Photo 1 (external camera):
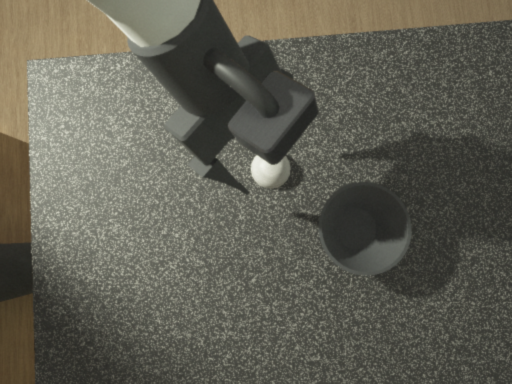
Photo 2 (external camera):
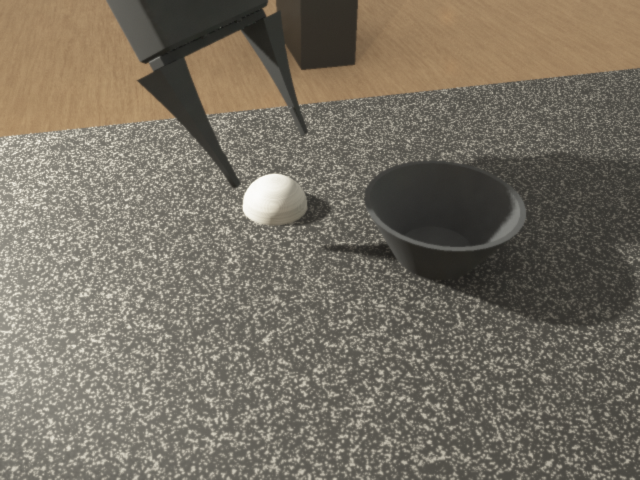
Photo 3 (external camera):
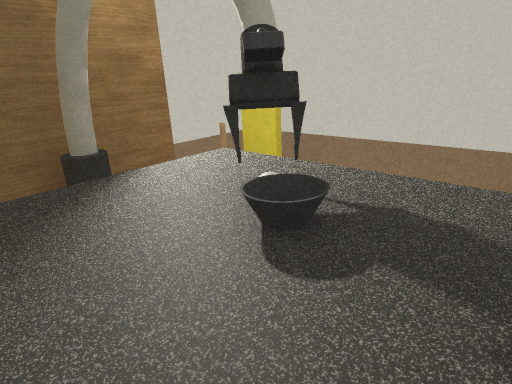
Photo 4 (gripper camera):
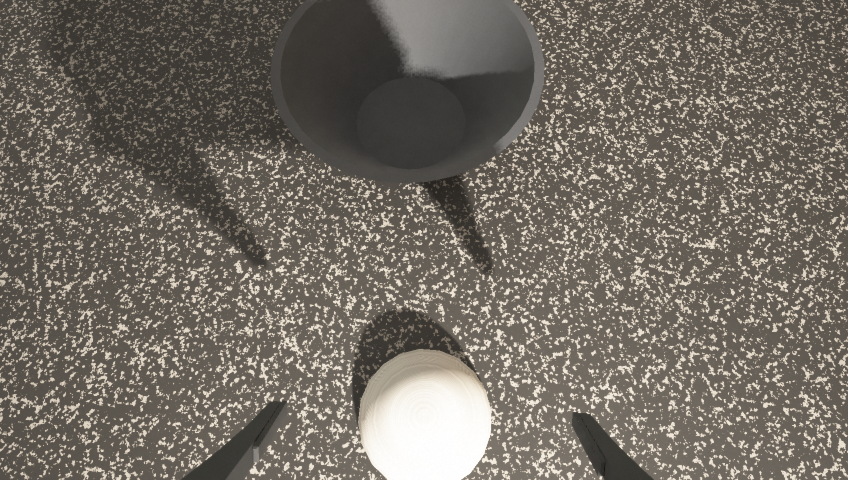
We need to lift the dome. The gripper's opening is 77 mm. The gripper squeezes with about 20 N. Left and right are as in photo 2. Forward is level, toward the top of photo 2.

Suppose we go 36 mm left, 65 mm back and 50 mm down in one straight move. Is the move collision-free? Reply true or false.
false
